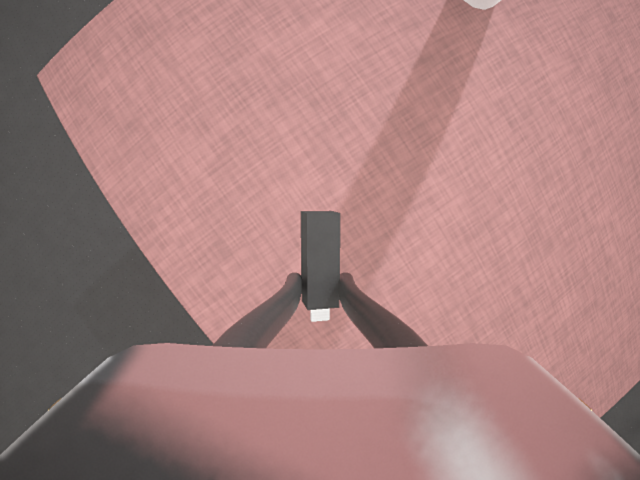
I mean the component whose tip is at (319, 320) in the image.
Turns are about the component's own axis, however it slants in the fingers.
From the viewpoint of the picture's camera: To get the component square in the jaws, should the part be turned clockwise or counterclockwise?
clockwise

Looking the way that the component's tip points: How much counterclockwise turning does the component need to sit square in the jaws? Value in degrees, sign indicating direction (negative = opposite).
-14

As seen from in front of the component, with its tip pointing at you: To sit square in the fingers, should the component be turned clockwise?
no
